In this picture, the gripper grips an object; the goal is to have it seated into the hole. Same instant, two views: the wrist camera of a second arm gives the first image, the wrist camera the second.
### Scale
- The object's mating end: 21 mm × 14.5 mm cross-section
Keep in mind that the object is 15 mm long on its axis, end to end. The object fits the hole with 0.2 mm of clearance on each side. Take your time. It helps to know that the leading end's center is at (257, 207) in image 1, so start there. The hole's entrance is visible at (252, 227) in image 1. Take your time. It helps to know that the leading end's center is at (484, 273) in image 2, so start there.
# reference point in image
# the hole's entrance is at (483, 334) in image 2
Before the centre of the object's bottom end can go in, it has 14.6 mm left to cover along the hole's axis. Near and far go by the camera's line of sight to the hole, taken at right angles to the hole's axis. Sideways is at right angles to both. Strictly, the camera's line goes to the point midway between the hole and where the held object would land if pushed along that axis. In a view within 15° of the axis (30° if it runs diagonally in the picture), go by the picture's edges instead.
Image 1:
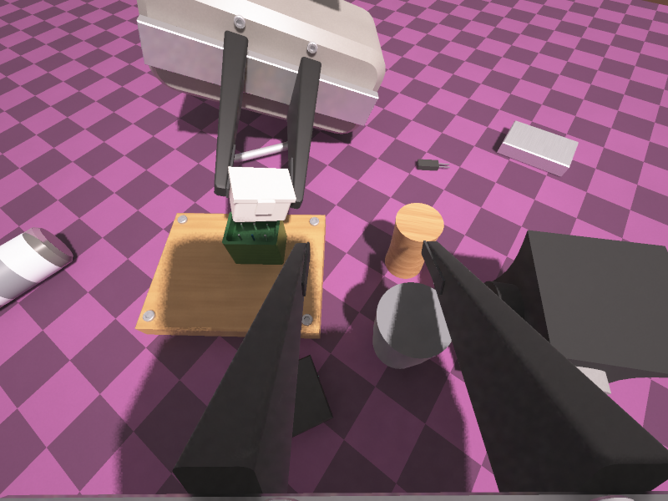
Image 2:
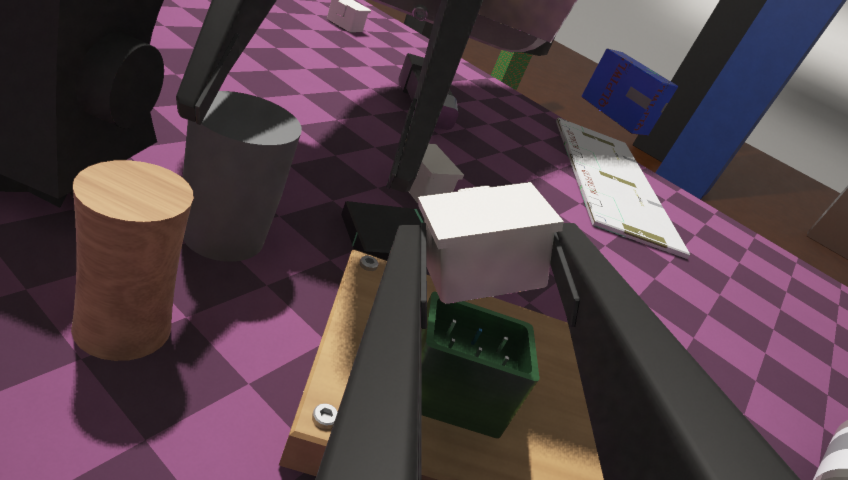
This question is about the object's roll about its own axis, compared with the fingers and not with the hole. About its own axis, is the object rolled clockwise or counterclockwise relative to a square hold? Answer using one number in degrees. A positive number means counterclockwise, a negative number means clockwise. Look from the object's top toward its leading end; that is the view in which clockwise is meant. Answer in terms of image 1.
13.4

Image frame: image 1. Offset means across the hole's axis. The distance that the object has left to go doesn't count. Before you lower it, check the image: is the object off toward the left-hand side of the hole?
No

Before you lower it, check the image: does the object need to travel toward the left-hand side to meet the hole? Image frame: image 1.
Yes

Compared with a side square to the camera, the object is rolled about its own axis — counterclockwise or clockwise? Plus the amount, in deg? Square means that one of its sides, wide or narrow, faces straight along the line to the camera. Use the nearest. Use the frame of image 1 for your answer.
Counterclockwise, 18.8 degrees

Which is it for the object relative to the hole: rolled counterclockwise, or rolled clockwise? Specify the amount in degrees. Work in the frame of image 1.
Counterclockwise, 18.3 degrees

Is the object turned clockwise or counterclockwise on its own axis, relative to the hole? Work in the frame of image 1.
Counterclockwise

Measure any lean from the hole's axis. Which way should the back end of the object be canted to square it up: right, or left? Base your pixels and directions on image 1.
It should be canted left.

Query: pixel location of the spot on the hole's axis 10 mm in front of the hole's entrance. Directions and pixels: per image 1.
(246, 214)

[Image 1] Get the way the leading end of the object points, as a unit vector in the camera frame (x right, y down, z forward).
[-0.34, 0.49, 0.81]

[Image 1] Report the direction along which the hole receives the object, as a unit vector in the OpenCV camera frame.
[0.01, 0.50, 0.87]

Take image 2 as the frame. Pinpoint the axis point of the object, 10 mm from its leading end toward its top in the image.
(486, 230)

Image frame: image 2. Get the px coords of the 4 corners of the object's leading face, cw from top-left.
(423, 260), (521, 246), (550, 287), (442, 305)

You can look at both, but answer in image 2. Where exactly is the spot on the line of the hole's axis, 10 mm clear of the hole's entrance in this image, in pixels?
(502, 299)

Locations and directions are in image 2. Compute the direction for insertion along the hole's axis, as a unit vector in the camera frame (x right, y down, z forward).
[-0.34, 0.78, 0.52]

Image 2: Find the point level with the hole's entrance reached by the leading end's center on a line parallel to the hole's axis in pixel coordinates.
(457, 326)

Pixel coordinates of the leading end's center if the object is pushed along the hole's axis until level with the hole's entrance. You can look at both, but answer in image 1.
(265, 227)
